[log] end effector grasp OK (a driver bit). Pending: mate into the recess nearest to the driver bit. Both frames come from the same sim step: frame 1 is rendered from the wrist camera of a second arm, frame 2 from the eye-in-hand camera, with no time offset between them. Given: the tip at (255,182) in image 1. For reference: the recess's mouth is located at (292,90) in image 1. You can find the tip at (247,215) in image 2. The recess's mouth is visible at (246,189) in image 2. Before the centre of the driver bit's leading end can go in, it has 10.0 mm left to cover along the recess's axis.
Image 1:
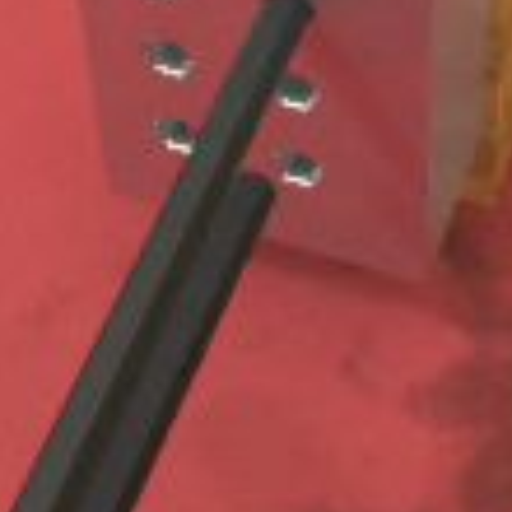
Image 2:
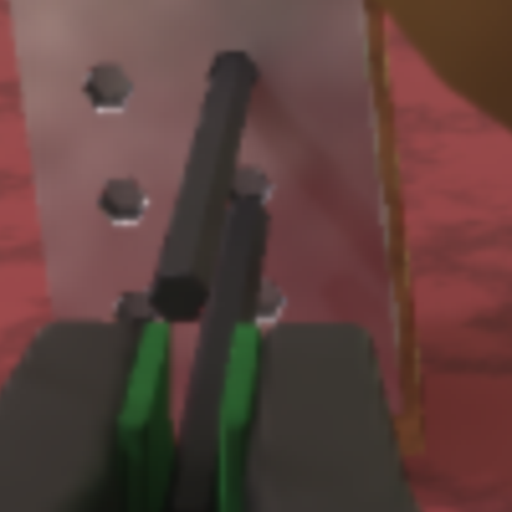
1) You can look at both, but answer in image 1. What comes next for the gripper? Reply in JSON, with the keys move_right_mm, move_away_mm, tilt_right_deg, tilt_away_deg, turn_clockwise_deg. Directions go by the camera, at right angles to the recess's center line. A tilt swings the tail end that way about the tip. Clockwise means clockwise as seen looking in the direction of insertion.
{"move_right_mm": -0.5, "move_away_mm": 0.4, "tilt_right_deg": 0, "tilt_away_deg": 0, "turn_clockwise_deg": -6}
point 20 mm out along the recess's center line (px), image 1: (202,282)
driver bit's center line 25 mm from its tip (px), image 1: (131,447)
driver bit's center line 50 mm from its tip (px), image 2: (211,418)
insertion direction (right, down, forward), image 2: [0.01, -0.23, 0.97]
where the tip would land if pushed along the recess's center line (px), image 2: (252,185)
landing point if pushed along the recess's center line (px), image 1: (298,90)
